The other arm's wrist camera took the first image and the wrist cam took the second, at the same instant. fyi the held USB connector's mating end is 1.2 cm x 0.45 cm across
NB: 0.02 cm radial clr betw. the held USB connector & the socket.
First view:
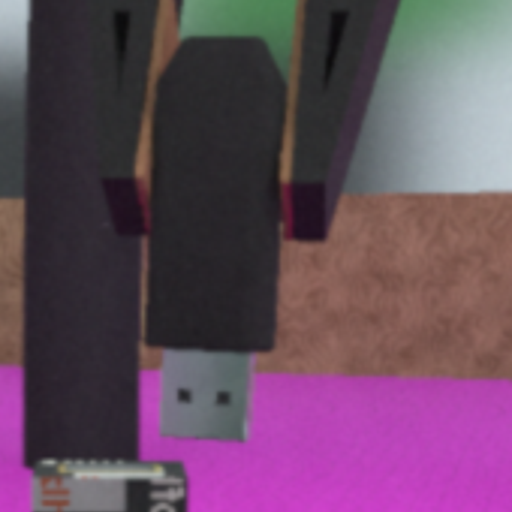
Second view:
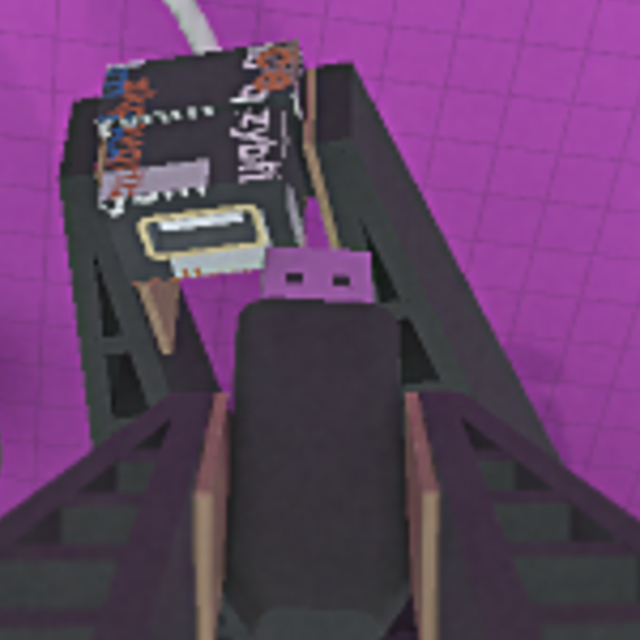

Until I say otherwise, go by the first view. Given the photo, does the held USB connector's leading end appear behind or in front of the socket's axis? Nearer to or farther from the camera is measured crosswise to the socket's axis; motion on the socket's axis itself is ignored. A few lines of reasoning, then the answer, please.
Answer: The first view: leading end at [205, 438], socket at [109, 469]
The second view: leading end at [316, 263], socket at [202, 232]
Let g be the gap along the axis, d the offset away from the first view's camera, and s the offset to the right in the first view
s ≈ 13.0 mm
In the first view it looks 4.2 mm out along the axis: 0.99 g + 0.17 d - 0.01 s = 4.2
In the second view it looks 2.0 mm out along the axis: 0.67 g - 0.71 d - 0.21 s = 2.0
Solving: g = 4.7 mm, d = -2.2 mm
Answer: in front

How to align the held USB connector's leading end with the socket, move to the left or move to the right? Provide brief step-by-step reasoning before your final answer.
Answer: Leading end at [205, 438], socket at [109, 469]
Gap along the axis ≈ 4.7 mm
Pushed straight in, it lands at [204, 472]
Its miss has a component of 95.2 px to the right
Scale that way ≈ 7.31 px/mm
Offset = 95.2 / 7.31 = 13.0 mm
Answer: left

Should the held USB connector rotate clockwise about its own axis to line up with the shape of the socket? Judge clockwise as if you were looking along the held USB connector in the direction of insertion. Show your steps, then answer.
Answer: Across its leading end, its midline runs from [162, 435] to [249, 441]
Matched to the socket, that would run from [160, 436] to [249, 440]
So it's rolled about 15° clockwise
Answer: no

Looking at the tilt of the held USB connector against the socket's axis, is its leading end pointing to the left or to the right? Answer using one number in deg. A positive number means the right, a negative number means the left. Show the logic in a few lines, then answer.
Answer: Leading end at [205, 438]
50 mm back along its center line: [223, 63]
If it were straight, that would be at [208, 59]
The difference has a component of 15.6 px to the right
At about 7.61 px/mm, that's 15.6 / 7.61 = 2.0 mm
Its rear end leans asin(2.0 / 50) = 2° that way, so its leading end points to the left
Answer: -2

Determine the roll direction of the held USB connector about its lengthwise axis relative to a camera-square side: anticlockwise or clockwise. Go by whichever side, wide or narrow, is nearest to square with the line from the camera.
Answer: clockwise

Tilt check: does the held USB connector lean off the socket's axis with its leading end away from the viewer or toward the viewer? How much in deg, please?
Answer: toward, 3°

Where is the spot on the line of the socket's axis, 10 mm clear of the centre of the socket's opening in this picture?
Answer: [109, 396]

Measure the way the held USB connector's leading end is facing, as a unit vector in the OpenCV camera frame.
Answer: [-0.04, 1.00, 0.07]

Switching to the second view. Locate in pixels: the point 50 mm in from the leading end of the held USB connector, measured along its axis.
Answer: [316, 608]

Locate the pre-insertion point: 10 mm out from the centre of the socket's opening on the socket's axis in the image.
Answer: [195, 292]

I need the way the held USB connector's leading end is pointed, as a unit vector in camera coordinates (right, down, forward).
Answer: [-0.02, -0.60, 0.80]

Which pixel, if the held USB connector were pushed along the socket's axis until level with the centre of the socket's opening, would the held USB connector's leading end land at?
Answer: [317, 235]

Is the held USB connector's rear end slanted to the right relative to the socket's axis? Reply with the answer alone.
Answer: yes

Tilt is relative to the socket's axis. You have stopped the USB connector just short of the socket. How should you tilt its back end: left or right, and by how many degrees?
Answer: Left, 2°
